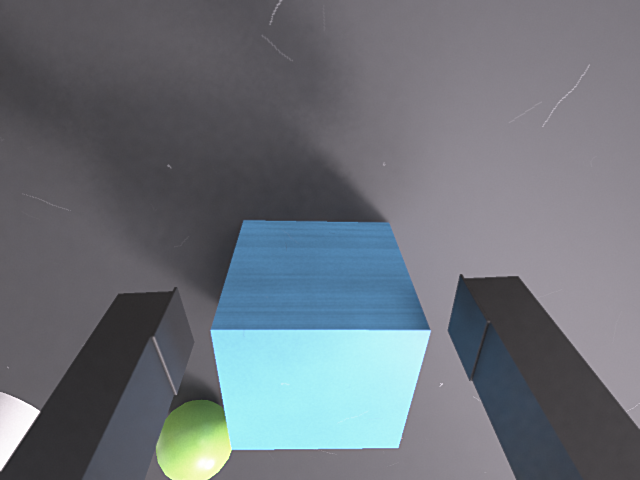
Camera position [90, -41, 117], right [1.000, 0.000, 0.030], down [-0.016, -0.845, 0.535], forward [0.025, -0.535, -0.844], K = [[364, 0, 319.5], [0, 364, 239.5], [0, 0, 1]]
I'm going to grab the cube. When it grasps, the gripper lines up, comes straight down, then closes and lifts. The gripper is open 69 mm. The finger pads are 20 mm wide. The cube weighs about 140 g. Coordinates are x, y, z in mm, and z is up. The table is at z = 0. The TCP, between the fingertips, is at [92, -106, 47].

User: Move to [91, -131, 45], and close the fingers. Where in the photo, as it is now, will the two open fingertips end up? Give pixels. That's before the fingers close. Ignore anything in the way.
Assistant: [203, 372] and [433, 362]

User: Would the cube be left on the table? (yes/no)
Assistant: no

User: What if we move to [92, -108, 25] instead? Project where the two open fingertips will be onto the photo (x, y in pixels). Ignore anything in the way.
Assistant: [207, 269] and [428, 259]

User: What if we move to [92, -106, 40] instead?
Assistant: [193, 298] and [444, 287]

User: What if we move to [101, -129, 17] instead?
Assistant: [249, 303] and [439, 294]

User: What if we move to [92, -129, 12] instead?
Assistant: [224, 292] and [409, 284]

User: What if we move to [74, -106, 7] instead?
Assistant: [168, 236] and [365, 227]

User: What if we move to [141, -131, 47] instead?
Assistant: [369, 372] and [600, 362]

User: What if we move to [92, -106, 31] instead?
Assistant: [201, 278] and [435, 268]
